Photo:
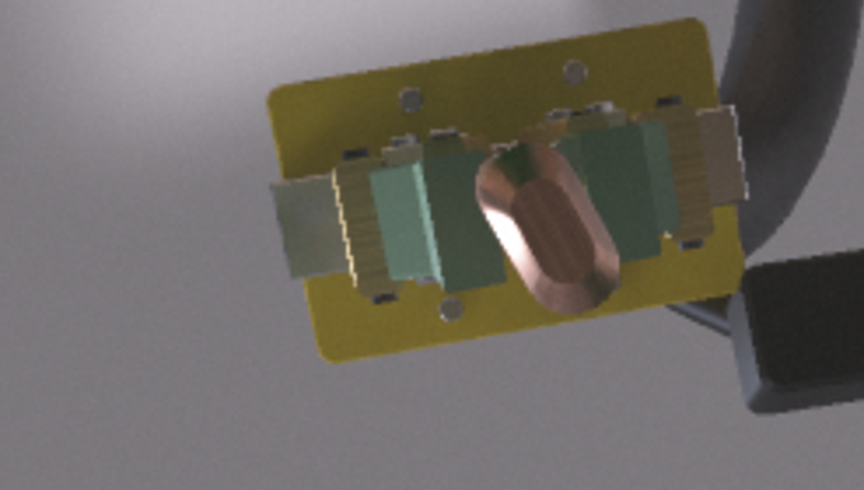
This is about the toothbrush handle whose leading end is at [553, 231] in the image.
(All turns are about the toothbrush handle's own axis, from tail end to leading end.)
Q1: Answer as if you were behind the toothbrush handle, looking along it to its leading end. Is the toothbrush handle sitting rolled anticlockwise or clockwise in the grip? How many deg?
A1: Clockwise, 19°
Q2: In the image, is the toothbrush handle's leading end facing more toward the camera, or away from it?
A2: Toward
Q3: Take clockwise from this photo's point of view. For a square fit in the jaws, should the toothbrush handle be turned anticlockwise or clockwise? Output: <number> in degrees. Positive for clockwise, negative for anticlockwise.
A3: 19
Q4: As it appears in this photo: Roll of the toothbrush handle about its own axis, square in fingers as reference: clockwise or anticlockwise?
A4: Anticlockwise
